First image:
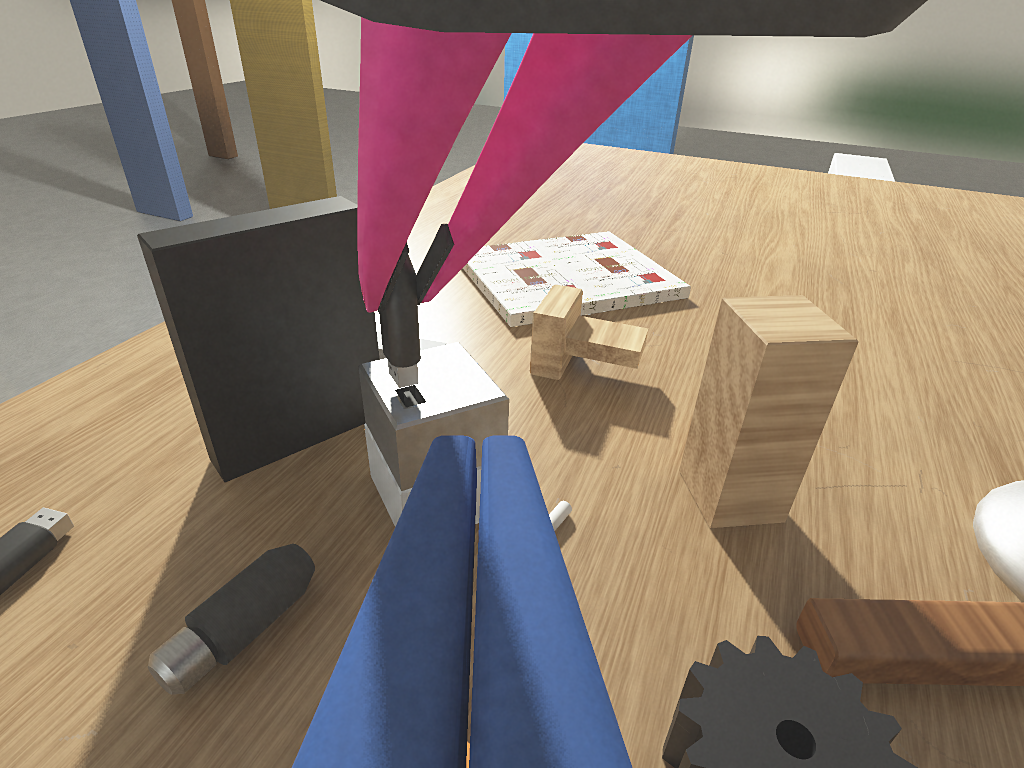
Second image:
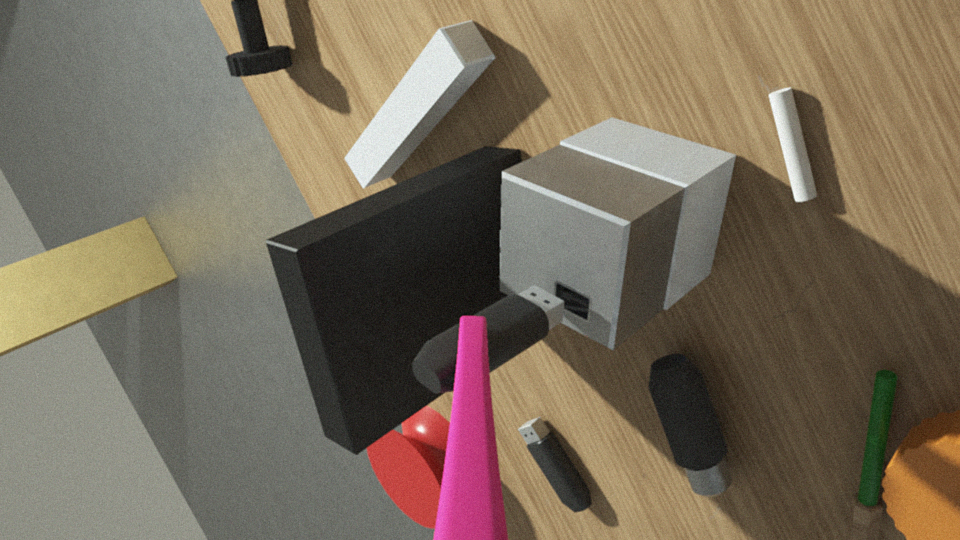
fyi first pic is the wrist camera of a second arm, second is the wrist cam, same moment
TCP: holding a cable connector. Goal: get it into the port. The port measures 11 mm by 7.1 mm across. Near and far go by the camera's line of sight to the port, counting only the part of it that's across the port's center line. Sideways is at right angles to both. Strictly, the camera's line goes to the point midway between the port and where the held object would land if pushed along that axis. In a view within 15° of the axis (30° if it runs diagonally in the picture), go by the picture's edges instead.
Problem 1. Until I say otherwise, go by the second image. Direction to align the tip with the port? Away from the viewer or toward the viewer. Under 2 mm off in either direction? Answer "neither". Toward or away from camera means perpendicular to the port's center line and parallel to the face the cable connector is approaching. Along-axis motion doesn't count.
toward
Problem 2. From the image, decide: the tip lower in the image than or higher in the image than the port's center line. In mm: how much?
higher, 3.2 mm
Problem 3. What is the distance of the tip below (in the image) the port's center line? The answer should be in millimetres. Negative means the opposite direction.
-3.2
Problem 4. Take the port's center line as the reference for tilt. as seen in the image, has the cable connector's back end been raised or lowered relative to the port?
it's been raised.
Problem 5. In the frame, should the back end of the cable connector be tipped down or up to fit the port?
down
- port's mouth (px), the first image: (410, 396)
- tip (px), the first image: (403, 378)
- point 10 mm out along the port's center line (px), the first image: (408, 370)
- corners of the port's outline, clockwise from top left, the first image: (394, 390), (415, 384), (426, 402), (405, 407)
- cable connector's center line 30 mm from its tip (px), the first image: (396, 293)
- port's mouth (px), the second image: (571, 301)
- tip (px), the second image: (548, 302)
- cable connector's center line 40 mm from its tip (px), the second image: (437, 369)
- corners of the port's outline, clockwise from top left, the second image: (556, 282), (589, 298), (587, 320), (554, 303)
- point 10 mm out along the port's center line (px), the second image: (548, 317)
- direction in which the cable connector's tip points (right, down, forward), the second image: [0.71, -0.37, 0.59]
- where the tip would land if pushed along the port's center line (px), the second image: (558, 296)
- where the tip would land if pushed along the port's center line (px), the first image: (404, 389)
